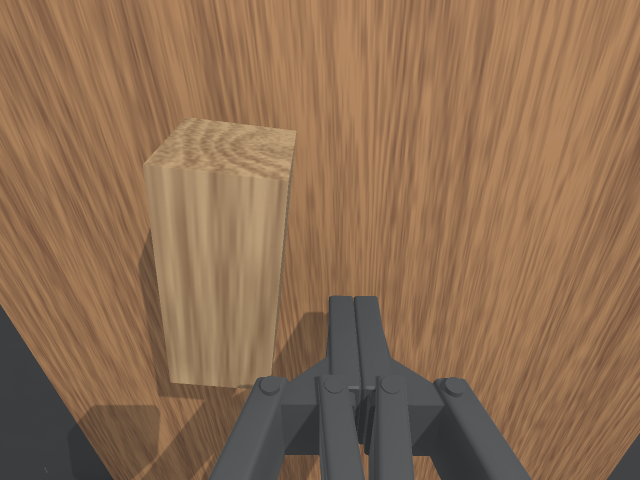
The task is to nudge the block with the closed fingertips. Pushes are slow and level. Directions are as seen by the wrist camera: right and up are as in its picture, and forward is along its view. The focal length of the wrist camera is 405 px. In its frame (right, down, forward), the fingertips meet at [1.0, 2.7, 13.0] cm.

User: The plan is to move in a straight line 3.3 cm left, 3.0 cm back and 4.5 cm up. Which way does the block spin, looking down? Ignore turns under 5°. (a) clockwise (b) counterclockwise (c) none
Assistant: b
